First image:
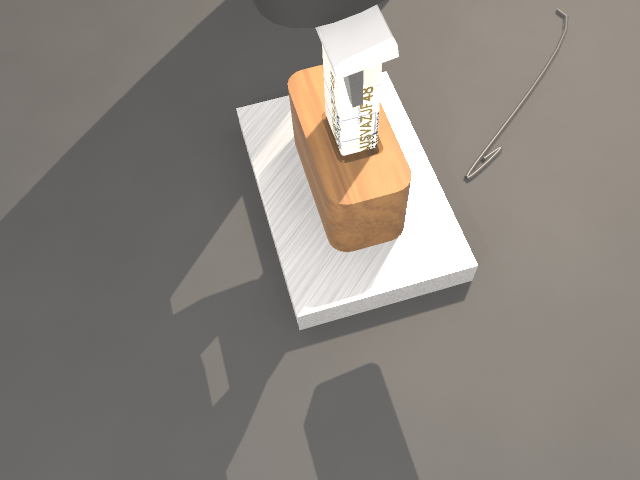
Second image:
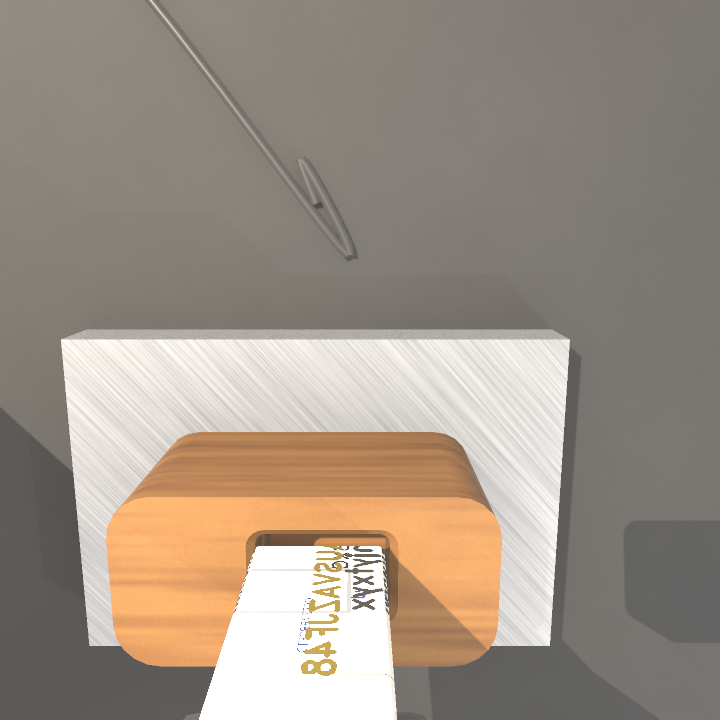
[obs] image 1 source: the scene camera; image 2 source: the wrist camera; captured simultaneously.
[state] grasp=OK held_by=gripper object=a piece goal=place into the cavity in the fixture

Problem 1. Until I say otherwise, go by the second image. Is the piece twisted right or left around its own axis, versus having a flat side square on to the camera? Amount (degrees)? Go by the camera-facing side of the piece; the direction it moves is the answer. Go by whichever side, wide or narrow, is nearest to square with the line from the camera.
7° left
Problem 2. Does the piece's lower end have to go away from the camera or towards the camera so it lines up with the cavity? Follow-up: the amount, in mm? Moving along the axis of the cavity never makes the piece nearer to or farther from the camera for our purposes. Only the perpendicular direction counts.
0.4 mm towards
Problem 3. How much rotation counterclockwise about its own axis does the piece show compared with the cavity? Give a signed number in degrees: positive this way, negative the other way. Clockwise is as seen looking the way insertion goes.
0
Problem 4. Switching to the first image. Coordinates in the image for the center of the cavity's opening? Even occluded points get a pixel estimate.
(351, 132)
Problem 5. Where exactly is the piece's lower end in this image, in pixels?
(350, 129)
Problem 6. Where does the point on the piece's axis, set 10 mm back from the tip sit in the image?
(350, 116)
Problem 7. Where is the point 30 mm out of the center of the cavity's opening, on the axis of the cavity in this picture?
(352, 92)
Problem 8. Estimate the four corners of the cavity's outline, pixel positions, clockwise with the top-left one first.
(323, 114), (361, 104), (380, 150), (341, 160)
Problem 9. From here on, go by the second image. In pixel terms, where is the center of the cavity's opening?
(322, 578)
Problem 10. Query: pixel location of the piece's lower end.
(319, 583)
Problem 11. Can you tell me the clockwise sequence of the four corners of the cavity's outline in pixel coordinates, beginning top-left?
(253, 537), (390, 537), (389, 617), (256, 617)
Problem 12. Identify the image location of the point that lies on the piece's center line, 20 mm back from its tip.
(313, 633)
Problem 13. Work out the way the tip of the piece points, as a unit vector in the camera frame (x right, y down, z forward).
[0.00, -0.20, 0.98]
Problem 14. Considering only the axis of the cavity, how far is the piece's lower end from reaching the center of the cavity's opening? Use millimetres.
1.7 mm
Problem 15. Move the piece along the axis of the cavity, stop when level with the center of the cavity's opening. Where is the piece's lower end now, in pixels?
(319, 579)
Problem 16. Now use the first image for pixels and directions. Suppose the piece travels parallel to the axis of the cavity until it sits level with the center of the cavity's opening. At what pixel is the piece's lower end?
(350, 131)
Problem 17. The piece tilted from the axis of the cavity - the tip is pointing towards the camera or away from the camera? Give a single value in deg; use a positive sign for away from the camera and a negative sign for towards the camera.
0
